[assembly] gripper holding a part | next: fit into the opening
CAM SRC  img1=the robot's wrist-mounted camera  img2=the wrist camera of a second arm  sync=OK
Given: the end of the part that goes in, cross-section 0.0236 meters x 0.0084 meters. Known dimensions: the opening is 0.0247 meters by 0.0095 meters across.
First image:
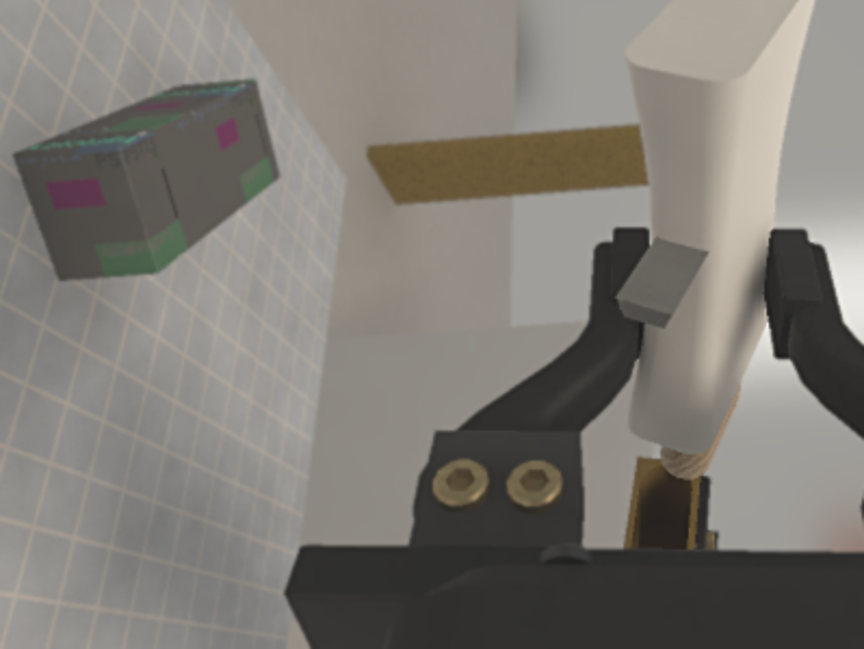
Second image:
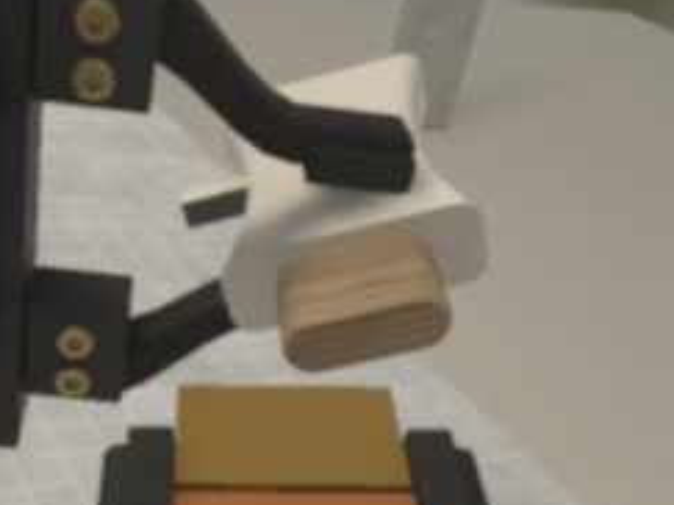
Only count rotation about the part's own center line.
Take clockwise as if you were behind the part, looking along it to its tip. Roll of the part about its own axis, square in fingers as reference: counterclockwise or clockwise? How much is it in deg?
clockwise, 23°
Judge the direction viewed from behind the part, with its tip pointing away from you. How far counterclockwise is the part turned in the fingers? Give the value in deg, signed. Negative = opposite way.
-23
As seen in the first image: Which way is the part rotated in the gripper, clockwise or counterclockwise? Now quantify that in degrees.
clockwise, 23°
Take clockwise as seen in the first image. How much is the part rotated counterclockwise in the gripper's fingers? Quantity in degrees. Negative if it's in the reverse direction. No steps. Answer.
-23
